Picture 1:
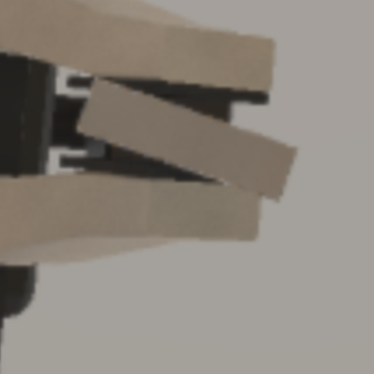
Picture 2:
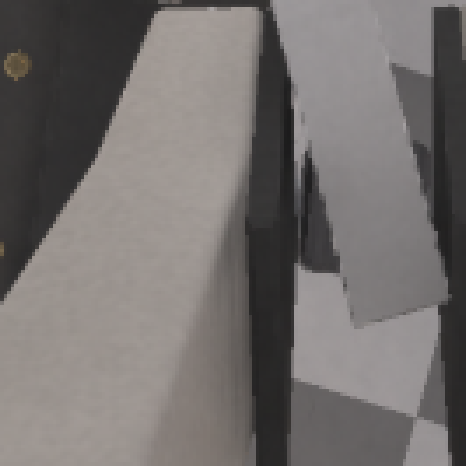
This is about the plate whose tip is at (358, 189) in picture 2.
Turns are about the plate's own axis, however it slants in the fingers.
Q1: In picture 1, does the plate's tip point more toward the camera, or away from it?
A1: toward
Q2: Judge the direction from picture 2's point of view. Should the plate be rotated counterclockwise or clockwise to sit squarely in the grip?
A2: clockwise
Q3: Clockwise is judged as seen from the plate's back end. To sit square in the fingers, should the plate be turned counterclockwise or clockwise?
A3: clockwise
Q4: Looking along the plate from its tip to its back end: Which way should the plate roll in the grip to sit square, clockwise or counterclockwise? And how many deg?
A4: 14° counterclockwise
